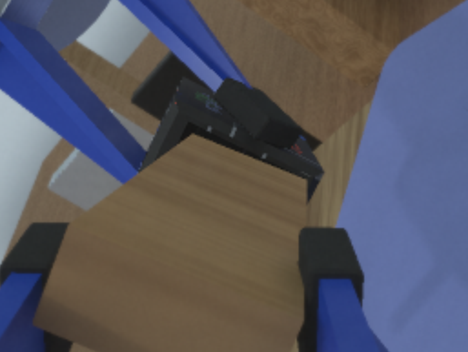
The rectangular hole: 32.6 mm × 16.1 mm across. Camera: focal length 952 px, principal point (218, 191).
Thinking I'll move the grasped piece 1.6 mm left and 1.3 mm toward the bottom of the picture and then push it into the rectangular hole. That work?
Not yet. Swing the grasped piece's back end 6 deg right and 3 deg toward the bottom of the picture, pivoting on its leading end. Twist it 5 deg clockwise, as seen from its back end. Then make that move, and guide it straight in.
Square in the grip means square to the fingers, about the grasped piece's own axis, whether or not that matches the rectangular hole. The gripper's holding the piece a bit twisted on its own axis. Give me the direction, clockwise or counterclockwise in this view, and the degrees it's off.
Clockwise, 21°
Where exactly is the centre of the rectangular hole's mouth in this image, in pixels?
(232, 178)
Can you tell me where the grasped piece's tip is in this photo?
(239, 181)
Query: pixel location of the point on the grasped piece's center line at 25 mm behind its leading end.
(231, 198)
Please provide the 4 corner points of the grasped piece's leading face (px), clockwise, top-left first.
(192, 133), (307, 180), (286, 229), (173, 183)
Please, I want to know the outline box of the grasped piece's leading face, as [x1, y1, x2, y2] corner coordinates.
[173, 133, 307, 229]
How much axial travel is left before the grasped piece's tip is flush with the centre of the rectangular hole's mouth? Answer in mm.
Unclear when looking along the axis: about 1 to 27 mm. A side view would help.
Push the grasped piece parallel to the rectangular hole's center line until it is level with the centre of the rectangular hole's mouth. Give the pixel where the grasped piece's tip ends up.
(238, 173)
